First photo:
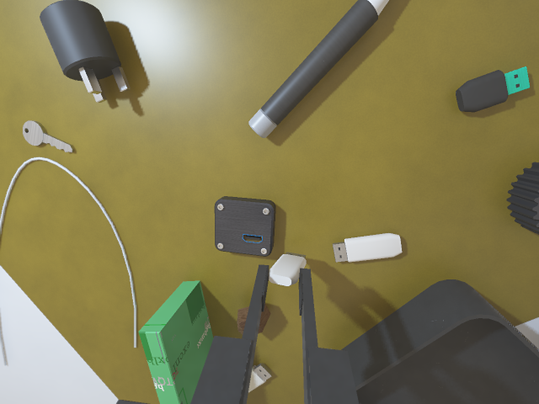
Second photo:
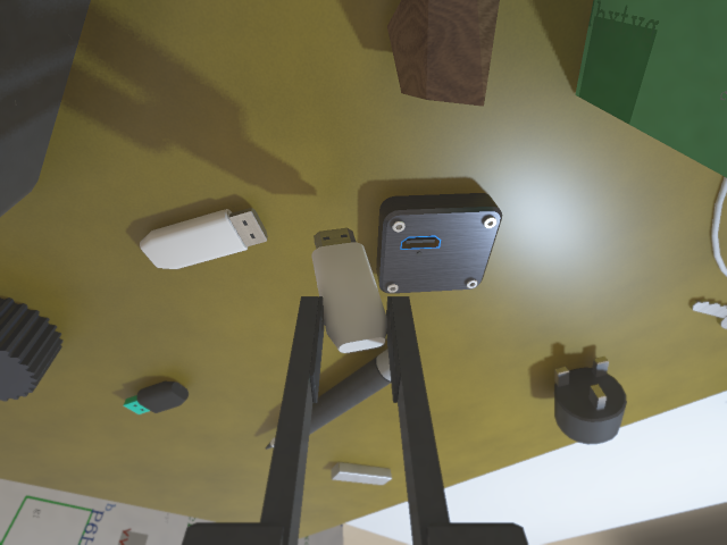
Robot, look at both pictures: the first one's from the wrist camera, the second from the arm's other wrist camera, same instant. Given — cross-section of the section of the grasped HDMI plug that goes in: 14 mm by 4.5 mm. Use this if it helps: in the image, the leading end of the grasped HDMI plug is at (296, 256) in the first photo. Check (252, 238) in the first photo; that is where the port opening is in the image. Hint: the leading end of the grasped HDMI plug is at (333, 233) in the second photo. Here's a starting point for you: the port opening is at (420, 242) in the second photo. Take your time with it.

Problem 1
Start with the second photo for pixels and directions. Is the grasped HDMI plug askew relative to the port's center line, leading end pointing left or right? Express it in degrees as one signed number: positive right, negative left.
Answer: -6
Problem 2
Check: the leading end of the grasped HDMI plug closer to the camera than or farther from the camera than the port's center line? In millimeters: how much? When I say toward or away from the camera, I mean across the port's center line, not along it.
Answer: 15.4 mm closer
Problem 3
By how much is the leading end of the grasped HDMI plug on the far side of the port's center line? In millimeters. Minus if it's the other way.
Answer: -15.4
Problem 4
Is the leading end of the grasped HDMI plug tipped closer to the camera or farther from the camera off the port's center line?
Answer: Closer
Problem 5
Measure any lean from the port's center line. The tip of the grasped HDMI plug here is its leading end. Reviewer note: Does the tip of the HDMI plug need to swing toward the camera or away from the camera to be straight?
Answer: The tip needs to swing 9° away from the camera.
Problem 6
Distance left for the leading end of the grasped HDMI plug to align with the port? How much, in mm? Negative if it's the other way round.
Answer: -30.8
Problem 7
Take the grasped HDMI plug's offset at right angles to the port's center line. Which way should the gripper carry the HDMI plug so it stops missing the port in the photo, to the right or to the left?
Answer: It should carry it to the right.
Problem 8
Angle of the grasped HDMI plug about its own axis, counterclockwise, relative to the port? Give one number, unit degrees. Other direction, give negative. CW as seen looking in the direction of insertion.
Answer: 0
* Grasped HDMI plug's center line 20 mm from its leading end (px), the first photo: (290, 265)
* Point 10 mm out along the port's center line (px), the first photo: (249, 244)
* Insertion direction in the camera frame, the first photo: [0.19, -0.25, 0.95]
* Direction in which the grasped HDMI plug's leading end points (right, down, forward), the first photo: [0.31, -0.10, 0.94]
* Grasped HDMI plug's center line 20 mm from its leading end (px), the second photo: (344, 275)
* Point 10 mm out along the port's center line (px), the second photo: (426, 259)
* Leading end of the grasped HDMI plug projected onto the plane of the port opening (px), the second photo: (332, 228)
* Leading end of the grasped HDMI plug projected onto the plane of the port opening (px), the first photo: (296, 254)
